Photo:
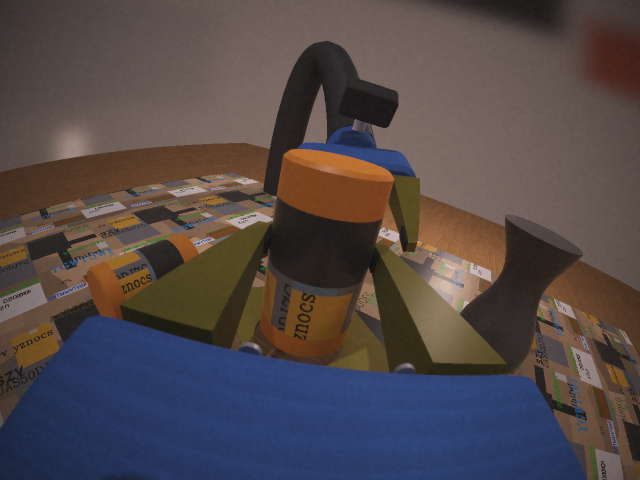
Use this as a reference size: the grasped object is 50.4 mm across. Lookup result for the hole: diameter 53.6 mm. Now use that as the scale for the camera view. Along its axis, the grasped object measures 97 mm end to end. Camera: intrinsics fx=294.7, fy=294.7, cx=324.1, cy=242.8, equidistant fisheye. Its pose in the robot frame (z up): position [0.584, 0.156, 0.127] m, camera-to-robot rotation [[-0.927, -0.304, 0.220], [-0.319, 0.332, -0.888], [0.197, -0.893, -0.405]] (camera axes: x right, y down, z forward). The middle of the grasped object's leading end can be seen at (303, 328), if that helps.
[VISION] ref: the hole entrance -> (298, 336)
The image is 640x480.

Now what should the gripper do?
Move the grasped object 2 mm to the left. Then slide it straight in.

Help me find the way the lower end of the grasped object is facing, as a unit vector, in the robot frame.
[0.00, 0.00, -1.00]

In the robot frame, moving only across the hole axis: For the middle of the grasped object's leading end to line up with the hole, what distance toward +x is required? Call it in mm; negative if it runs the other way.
2

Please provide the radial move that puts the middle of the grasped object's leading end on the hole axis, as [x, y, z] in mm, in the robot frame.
[1.5, 0.2, 0.0]
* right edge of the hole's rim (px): (342, 344)
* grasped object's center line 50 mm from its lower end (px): (319, 252)
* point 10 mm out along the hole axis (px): (301, 324)
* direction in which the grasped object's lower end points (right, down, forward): [-0.20, 0.89, 0.41]
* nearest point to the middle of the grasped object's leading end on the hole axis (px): (300, 327)
